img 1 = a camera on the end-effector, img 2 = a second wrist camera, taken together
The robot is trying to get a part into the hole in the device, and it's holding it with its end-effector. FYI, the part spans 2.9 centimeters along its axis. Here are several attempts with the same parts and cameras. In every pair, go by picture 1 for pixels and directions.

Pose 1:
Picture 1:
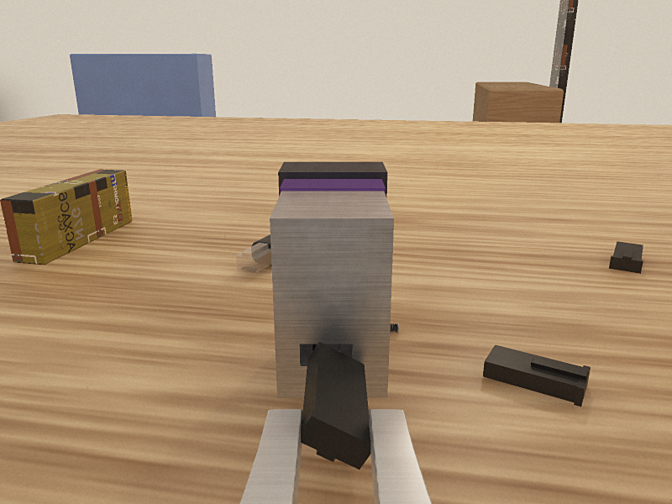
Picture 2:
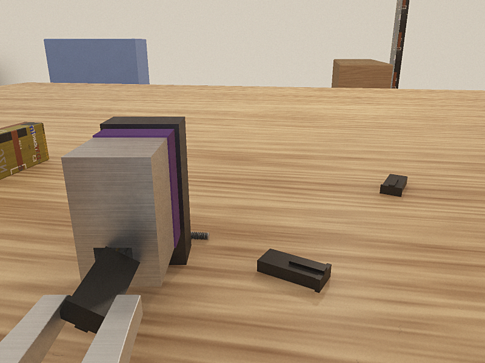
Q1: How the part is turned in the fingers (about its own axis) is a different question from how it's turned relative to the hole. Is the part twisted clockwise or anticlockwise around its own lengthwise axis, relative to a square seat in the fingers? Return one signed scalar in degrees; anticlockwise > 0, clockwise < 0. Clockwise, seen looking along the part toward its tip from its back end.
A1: -29.7
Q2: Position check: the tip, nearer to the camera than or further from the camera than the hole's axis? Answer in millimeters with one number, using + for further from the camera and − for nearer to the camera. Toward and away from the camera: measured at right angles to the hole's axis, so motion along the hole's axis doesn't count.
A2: 1.1
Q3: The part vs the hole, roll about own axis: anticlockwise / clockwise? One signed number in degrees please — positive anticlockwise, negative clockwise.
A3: -29.7
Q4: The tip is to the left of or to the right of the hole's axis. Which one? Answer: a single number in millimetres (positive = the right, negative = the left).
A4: 2.3
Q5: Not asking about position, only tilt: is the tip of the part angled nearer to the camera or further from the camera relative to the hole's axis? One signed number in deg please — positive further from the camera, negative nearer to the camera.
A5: 0.0
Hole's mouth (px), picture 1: (326, 355)
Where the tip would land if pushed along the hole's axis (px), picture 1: (336, 359)
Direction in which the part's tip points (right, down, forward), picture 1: [0.00, -0.33, 0.94]
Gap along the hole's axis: 0.8 mm

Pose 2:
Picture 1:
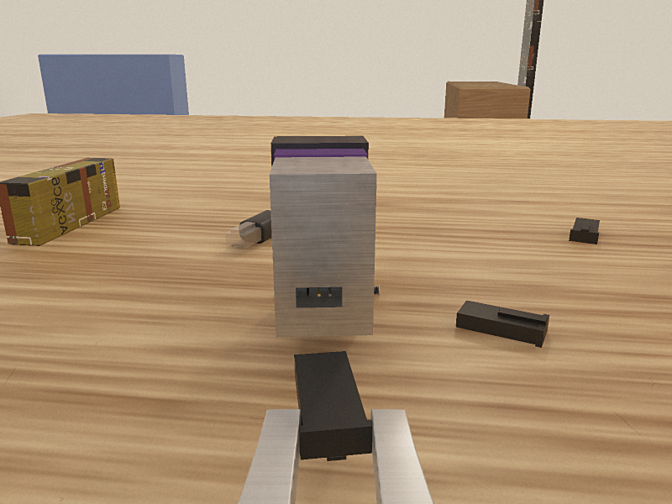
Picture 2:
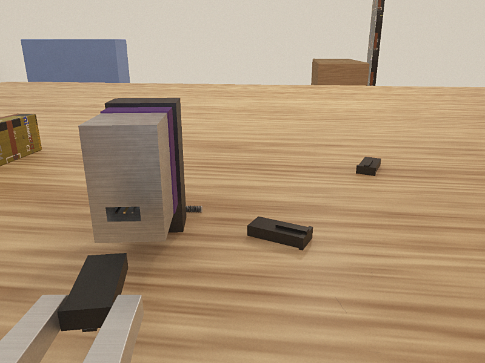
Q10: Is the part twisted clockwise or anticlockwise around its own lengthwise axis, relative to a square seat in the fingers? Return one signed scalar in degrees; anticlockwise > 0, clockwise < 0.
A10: 0.0
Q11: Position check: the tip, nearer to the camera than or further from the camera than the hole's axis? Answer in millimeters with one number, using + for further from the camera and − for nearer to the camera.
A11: 6.9
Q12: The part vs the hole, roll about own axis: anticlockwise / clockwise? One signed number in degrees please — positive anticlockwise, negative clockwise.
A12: 0.0
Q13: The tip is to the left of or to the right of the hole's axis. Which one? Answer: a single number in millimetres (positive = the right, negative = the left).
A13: -0.5
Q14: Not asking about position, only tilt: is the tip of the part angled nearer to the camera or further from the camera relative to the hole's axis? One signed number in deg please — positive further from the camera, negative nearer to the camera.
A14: 0.2
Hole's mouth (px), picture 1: (319, 297)
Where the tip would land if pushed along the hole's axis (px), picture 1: (318, 320)
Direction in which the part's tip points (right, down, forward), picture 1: [-0.14, -0.32, 0.94]
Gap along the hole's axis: 21.7 mm
